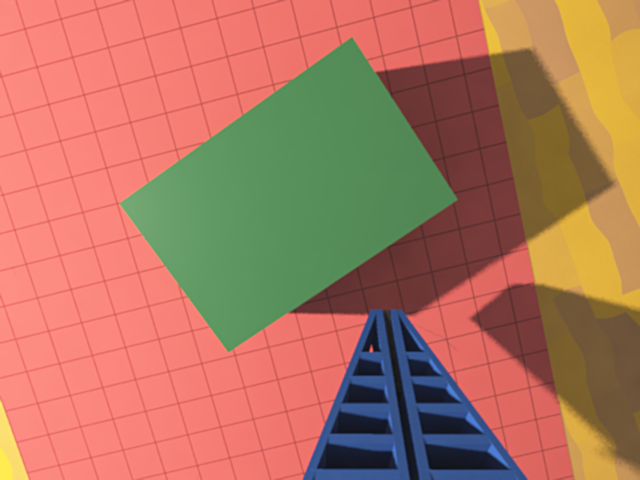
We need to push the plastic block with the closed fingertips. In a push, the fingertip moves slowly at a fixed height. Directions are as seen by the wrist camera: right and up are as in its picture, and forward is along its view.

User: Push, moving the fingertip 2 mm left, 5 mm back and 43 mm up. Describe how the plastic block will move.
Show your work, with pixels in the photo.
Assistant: The push goes from (383, 325) to (379, 187).
In the photo, it goes mostly up.
The center of mass is at (292, 199).
The push's line passes right of the center of mass.
Pushing up, right of the center of mass, turns it counterclockwise.
Answer: It slides, and turns counterclockwise by about 25° (seen from above).

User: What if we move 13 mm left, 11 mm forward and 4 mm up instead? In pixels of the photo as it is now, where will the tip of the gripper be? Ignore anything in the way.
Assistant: (340, 306)

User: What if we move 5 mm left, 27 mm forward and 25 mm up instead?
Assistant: (360, 244)

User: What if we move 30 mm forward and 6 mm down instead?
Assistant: (372, 326)
